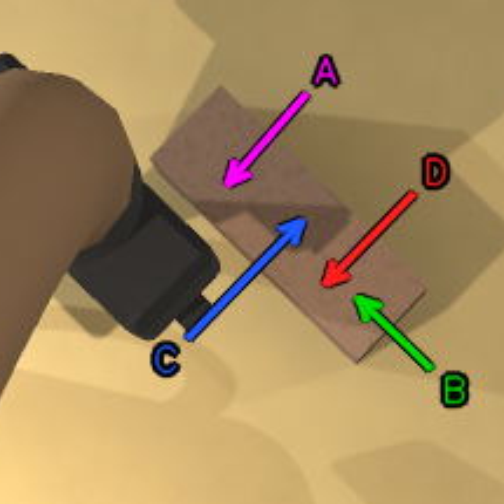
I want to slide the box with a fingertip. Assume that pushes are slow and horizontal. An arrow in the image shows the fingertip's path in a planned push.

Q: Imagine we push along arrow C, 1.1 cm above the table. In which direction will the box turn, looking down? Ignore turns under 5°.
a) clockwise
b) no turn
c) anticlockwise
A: b
